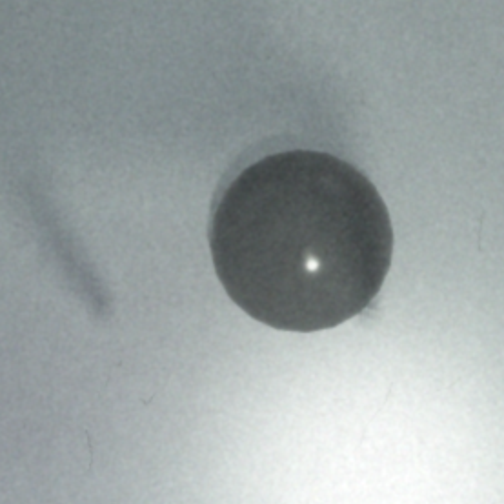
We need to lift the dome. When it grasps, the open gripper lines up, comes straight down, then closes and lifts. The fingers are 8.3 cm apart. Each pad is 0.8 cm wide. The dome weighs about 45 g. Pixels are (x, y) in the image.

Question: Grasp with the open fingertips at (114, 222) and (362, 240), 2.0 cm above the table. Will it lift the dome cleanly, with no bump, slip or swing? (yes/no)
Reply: no
